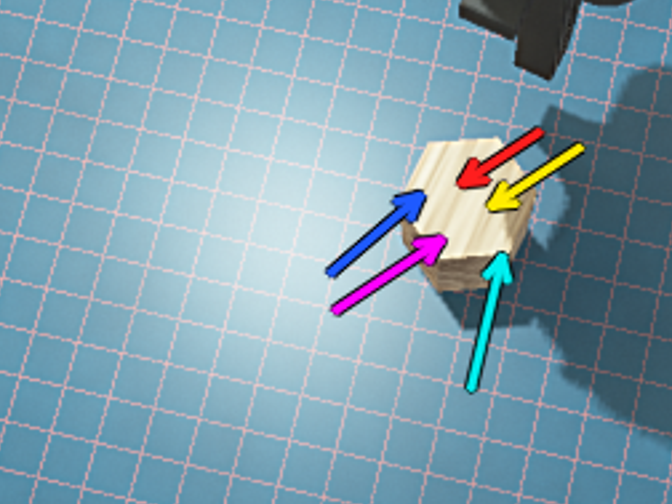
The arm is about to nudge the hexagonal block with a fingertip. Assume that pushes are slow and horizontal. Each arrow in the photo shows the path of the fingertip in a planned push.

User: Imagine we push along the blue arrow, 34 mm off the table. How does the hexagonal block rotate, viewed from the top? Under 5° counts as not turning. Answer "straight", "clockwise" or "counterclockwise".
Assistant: clockwise
